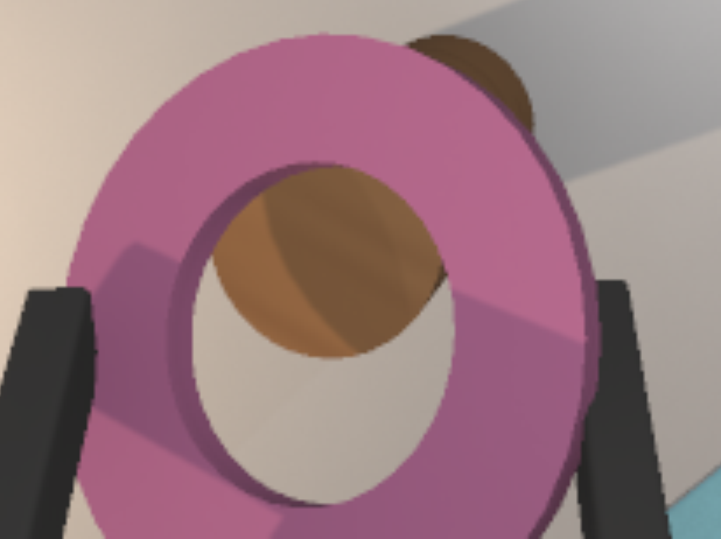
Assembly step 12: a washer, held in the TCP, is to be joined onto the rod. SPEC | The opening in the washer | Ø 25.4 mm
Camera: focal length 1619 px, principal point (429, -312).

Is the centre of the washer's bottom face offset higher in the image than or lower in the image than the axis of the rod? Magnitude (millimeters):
lower, 3.5 mm
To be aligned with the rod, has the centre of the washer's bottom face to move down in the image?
no
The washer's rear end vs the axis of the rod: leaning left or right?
left
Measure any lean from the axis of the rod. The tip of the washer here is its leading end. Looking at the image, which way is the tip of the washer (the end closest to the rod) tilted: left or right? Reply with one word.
right
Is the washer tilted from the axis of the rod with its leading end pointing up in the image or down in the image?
down
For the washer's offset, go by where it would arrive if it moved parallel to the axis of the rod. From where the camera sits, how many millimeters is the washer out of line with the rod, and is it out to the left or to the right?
5.1 mm, to the right
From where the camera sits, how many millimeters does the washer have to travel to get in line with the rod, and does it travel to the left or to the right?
5.1 mm, to the left
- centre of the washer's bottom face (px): (327, 329)
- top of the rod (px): (323, 232)
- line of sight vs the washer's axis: 26 degrees
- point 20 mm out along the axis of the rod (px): (254, 294)
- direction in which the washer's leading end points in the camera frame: [0.38, 0.35, 0.85]
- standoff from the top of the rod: 16.3 mm
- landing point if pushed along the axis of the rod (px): (377, 274)
